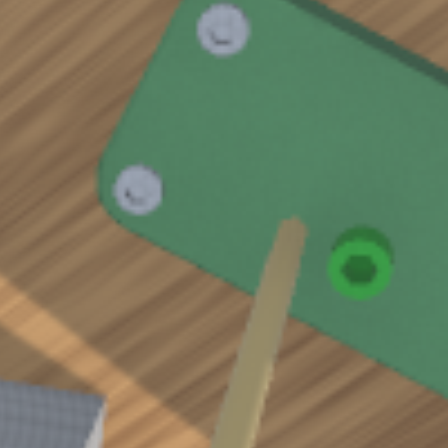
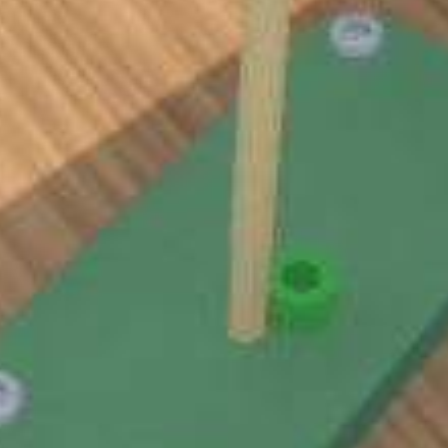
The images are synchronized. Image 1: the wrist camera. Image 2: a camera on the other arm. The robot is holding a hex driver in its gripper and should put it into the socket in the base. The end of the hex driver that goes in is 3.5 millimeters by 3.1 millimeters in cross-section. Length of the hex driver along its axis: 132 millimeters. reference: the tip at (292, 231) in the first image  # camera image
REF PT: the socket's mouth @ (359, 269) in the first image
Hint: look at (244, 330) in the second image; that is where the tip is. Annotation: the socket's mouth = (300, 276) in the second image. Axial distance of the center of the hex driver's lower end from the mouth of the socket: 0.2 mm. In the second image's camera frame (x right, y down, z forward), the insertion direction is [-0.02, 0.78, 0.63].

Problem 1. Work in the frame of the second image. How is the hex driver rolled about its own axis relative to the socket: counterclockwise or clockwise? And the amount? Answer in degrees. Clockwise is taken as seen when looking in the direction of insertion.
Unclear from this view: probably between 3° clockwise and 30° counterclockwise. I'd look again from closer, or from another side.
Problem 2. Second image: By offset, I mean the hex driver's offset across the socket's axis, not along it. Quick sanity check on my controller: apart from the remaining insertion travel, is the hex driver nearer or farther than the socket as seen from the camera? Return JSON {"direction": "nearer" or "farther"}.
{"direction": "nearer"}
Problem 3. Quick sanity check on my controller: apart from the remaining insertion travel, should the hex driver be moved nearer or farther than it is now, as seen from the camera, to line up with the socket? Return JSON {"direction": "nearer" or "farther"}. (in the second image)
{"direction": "farther"}
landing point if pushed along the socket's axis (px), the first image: (292, 230)
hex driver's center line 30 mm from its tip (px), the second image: (262, 71)
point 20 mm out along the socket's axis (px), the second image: (315, 111)
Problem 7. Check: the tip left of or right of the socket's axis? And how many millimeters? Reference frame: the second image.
left, 5 mm
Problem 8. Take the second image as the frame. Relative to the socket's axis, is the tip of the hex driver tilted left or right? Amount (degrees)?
0°
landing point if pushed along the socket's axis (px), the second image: (244, 331)
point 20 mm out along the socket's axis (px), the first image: (345, 341)
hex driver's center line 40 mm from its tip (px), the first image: (250, 379)
